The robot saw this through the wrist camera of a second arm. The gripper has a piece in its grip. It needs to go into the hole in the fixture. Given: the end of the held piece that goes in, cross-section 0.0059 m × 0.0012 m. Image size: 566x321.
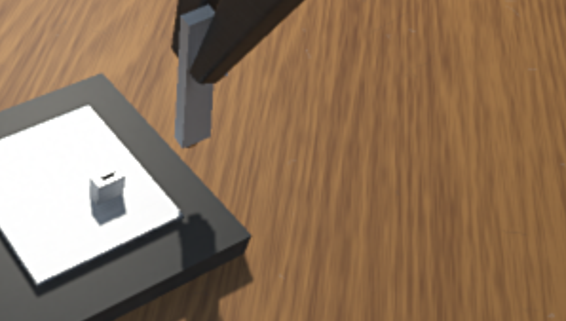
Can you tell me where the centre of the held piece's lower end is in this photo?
(191, 146)

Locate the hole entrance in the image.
(108, 176)

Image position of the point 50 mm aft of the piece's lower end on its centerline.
(197, 37)

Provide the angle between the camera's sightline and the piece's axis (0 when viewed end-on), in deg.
40°

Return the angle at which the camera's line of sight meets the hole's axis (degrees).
42°

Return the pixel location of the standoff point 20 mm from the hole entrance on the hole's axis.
(112, 136)

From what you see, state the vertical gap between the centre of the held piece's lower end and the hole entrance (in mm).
4 mm

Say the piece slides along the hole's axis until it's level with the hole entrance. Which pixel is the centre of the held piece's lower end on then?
(190, 153)

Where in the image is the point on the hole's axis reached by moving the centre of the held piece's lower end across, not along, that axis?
(108, 169)

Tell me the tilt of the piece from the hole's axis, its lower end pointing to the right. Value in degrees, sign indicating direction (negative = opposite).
8

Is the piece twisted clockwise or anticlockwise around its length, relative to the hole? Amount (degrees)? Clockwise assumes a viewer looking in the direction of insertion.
Hard to tell from this view: somewhere between 19° clockwise and 17° anticlockwise. A closer look or another angle would help.

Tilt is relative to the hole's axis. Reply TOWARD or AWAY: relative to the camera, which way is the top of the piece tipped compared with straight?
TOWARD

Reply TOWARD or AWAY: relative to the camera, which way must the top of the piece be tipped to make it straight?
AWAY

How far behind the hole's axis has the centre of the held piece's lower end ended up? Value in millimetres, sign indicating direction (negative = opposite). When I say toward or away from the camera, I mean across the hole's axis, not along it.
18

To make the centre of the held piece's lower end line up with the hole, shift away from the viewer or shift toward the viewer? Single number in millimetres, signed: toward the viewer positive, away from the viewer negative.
18
